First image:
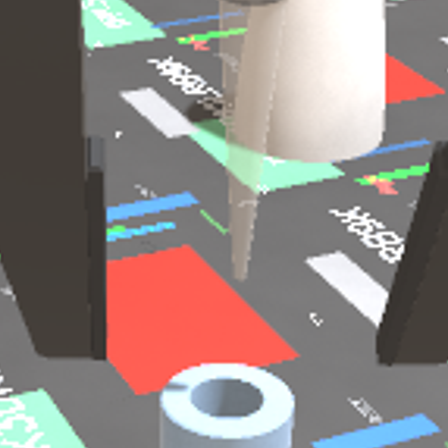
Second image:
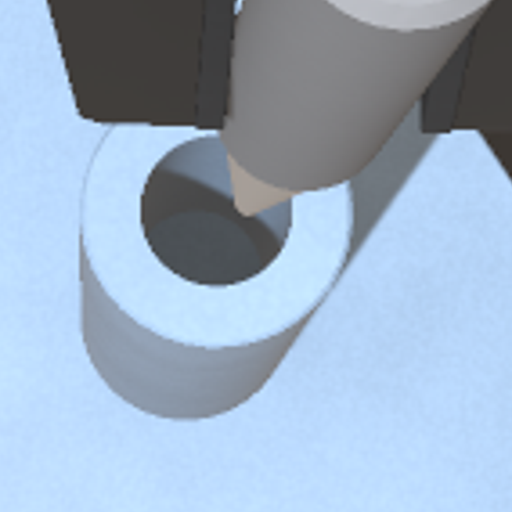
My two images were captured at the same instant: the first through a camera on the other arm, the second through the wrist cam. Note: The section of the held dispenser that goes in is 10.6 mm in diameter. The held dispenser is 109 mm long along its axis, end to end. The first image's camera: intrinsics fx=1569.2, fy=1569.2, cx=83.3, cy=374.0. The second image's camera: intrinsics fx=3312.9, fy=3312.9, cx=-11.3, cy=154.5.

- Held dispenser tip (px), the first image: [239, 276]
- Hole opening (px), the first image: [227, 397]
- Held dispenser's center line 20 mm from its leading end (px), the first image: [244, 169]
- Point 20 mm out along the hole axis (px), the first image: [231, 300]
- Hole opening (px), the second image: [216, 210]
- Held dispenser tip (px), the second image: [248, 202]
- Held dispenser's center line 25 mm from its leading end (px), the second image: [272, 157]
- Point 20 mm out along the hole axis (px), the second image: [226, 177]
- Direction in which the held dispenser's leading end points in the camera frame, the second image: [0.01, 0.14, 0.99]
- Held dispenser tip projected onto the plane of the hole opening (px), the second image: [235, 239]
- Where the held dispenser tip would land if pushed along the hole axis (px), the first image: [233, 389]
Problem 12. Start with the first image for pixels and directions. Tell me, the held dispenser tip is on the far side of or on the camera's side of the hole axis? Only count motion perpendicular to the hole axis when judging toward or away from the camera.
Far side
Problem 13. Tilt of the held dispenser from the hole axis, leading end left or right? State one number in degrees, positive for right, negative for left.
0
